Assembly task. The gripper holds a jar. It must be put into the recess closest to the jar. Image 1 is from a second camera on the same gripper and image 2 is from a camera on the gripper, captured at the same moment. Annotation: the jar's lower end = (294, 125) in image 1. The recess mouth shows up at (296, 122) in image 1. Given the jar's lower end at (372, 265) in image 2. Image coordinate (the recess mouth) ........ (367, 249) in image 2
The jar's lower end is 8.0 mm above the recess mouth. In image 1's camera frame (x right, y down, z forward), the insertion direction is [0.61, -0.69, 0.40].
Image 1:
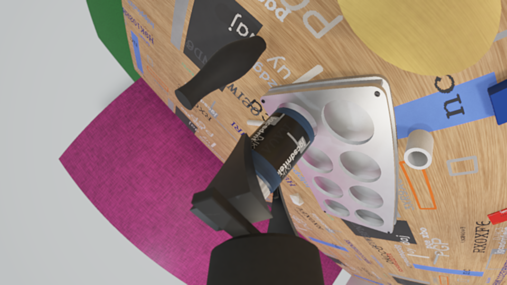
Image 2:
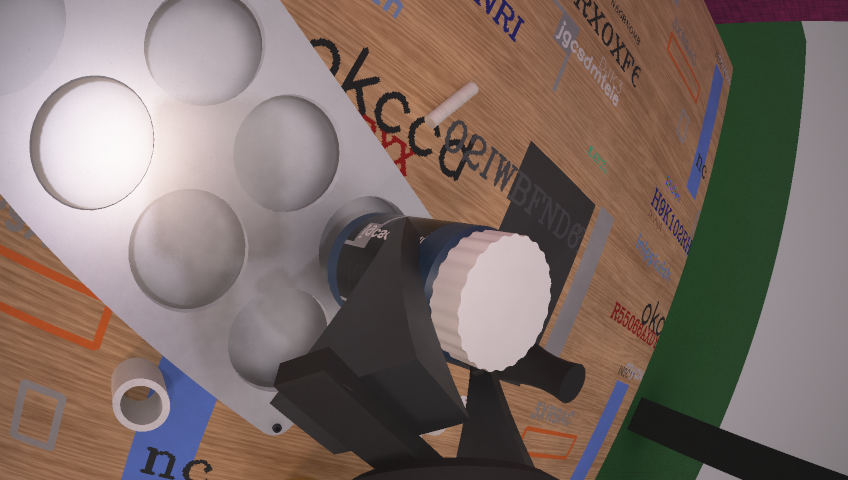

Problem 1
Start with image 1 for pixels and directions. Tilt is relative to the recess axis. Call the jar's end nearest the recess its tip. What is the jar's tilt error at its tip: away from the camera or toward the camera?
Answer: The tip is off by 3° toward the camera.
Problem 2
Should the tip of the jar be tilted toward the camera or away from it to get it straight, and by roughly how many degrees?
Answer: Away from the camera, 3°
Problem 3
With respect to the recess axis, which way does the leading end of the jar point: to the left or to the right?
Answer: Right
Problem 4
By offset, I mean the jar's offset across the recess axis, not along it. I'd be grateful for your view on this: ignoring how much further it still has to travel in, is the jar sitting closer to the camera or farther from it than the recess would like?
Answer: closer
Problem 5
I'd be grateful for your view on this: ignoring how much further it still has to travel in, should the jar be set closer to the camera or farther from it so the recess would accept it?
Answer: farther
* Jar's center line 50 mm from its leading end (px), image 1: (260, 164)
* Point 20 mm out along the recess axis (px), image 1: (285, 135)
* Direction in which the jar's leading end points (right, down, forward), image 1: [0.65, -0.68, 0.34]
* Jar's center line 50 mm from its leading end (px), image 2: (451, 288)
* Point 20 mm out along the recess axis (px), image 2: (392, 258)
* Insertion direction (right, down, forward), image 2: [-0.58, -0.17, 0.79]
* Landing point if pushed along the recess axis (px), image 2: (363, 261)
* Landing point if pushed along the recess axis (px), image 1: (299, 120)
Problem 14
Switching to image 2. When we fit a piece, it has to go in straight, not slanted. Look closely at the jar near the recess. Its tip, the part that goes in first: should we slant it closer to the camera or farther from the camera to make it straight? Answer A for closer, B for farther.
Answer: B
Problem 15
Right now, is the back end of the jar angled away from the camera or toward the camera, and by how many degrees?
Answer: Away from the camera, 2 degrees
